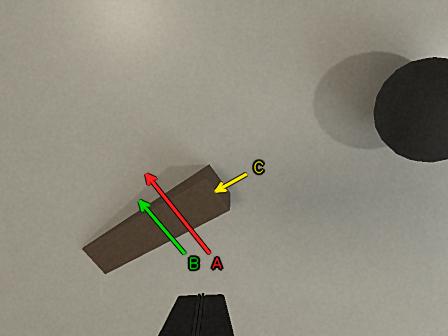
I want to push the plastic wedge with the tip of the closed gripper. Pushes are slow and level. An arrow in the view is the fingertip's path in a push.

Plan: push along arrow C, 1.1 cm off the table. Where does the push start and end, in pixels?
From [245, 174] to [216, 190]

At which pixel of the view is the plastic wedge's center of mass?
[170, 215]

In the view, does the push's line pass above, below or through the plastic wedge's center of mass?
Through it

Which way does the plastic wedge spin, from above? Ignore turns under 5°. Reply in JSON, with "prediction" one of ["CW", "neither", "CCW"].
{"prediction": "neither"}
